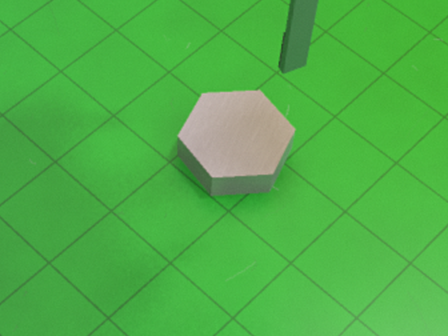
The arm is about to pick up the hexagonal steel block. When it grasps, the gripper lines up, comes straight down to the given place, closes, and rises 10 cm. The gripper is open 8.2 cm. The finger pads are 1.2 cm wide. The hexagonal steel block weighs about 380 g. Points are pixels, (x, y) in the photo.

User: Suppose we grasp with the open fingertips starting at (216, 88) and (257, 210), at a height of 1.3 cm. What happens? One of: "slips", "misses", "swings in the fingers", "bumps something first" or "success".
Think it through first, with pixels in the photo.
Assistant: Way in: clear.
The fingers overlap it by 0.5 cm from their tips.
Width at the pads: 5.6 cm
Once gripped, the pads press on it about 5° from head-on.
Weight: about 380 g
Center of mass: (235, 142), 0.2 cm horizontally from the middle of where it's gripped
The pads can hold that.
Answer: success
